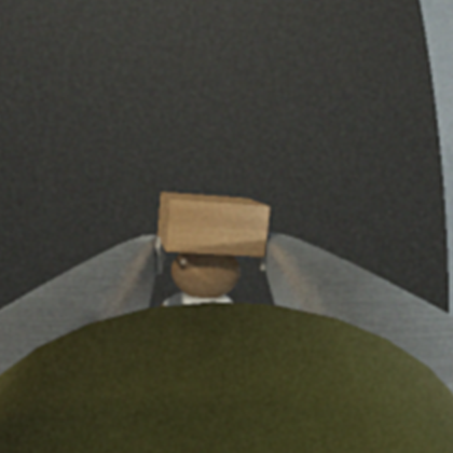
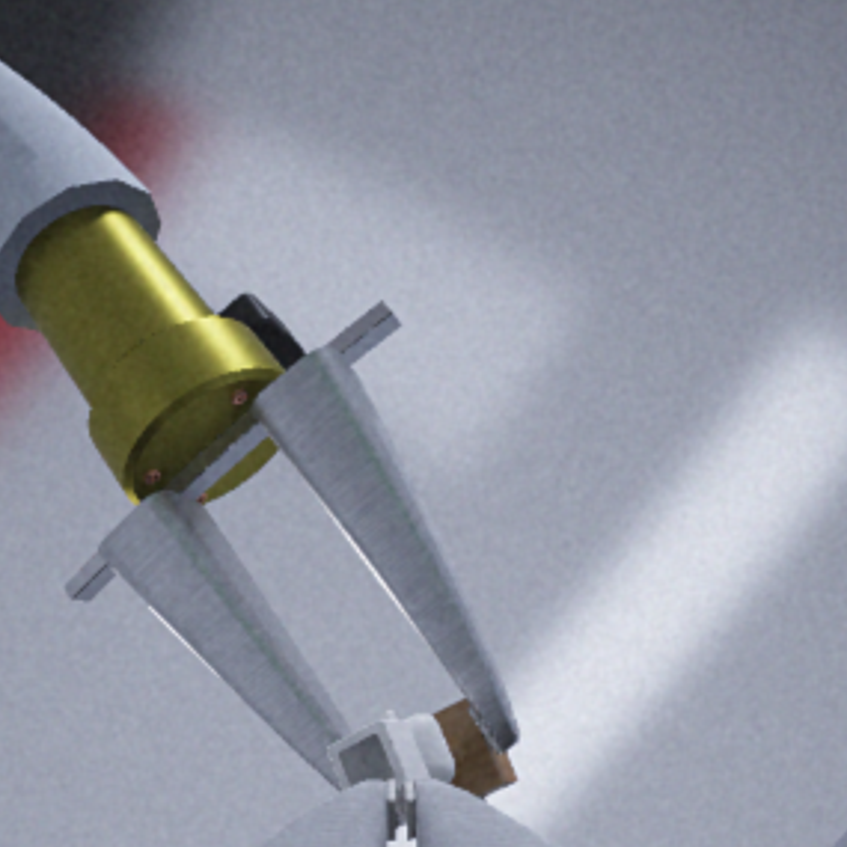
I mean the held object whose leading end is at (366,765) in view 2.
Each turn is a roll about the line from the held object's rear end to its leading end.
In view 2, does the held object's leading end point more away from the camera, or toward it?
Toward
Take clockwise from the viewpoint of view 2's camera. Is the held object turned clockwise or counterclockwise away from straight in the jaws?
Clockwise
